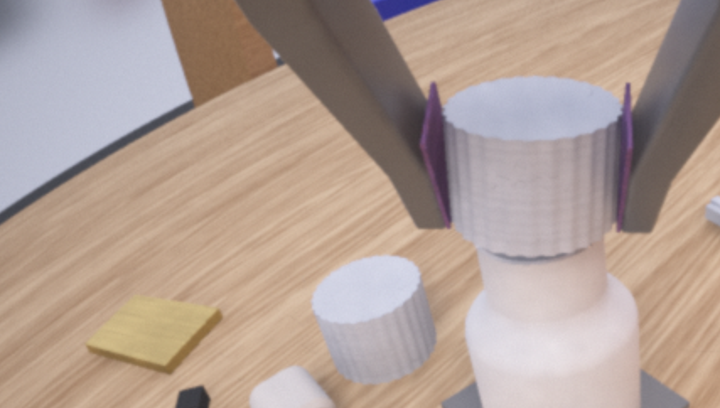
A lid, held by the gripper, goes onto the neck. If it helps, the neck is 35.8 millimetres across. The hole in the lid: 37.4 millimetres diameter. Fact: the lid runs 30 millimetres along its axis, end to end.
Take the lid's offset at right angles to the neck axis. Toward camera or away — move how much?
5 mm away from the camera.
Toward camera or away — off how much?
5 mm toward the camera.
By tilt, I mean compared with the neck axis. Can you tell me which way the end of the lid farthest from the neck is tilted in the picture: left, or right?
Right
